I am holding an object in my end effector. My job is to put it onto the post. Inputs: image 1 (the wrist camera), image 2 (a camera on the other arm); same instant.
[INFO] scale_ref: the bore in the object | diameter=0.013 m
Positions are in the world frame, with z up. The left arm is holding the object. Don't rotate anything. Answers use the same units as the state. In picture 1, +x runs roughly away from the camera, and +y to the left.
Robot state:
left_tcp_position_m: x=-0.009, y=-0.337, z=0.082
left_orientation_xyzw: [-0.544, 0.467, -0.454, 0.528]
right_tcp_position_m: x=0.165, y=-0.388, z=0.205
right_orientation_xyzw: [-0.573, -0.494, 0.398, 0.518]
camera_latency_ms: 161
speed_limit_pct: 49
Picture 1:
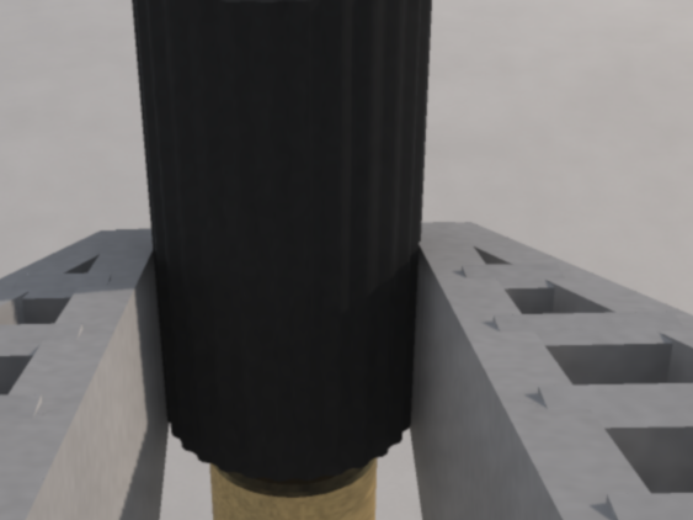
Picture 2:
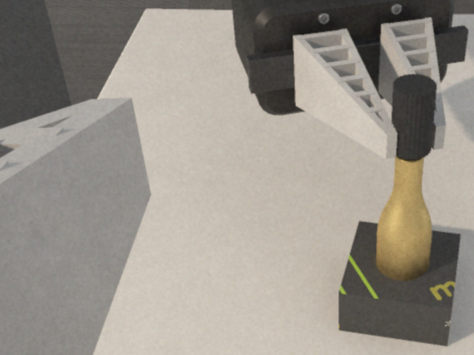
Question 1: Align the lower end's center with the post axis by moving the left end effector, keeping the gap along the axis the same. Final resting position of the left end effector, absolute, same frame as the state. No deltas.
x=-0.009, y=-0.337, z=0.082

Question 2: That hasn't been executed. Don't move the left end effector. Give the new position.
x=-0.009, y=-0.337, z=0.082
